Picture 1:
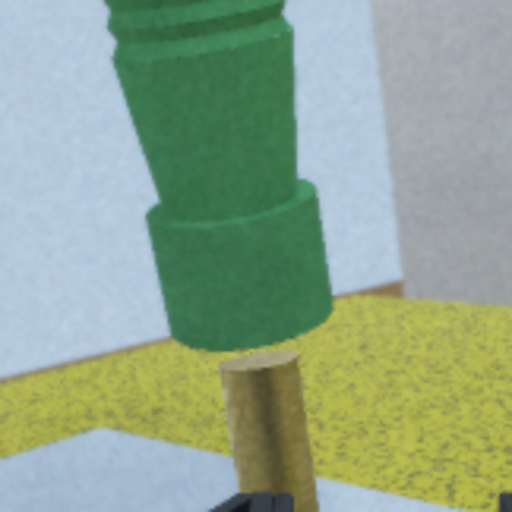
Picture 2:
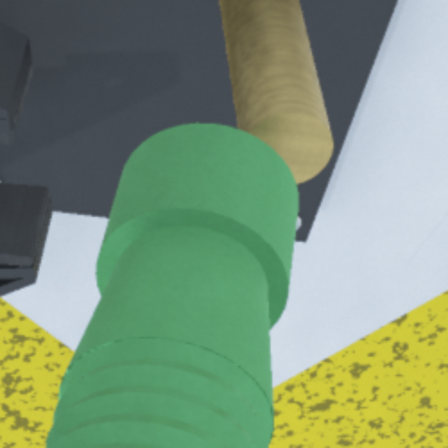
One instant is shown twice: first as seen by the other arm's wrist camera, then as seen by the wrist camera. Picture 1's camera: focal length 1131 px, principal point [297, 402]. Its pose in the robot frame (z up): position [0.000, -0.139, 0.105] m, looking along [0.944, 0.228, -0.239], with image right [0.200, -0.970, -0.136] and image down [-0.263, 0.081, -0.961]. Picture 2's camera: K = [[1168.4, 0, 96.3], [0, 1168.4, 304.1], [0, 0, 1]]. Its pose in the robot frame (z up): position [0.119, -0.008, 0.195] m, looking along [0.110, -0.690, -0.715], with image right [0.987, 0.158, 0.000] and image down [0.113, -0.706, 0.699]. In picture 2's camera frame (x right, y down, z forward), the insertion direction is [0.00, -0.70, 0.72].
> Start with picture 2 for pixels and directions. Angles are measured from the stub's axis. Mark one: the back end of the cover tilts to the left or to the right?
left

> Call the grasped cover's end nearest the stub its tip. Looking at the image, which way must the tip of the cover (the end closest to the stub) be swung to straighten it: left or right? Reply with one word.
left

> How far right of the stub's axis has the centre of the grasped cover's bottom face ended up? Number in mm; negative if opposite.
-11

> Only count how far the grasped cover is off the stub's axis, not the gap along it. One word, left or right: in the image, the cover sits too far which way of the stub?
left

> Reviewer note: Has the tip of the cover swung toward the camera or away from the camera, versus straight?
The tip has swung 3° away from the camera.

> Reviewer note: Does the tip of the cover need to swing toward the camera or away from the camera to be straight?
The tip needs to swing 3° toward the camera.

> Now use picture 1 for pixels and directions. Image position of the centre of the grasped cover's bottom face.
[252, 319]

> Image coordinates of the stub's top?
[258, 360]

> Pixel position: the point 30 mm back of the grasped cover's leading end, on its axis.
[212, 98]

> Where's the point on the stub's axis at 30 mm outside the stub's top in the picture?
[227, 155]

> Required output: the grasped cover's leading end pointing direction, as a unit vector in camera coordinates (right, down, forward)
[0.15, 0.90, 0.42]

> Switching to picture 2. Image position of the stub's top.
[287, 150]

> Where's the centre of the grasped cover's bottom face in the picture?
[208, 196]

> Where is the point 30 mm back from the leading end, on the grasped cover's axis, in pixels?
[174, 366]

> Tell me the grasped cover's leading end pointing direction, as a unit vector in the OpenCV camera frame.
[0.19, -0.68, 0.71]

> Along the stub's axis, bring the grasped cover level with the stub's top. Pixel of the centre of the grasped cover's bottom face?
[204, 157]

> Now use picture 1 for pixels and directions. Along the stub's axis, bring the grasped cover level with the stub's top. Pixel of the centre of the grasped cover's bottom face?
[260, 375]
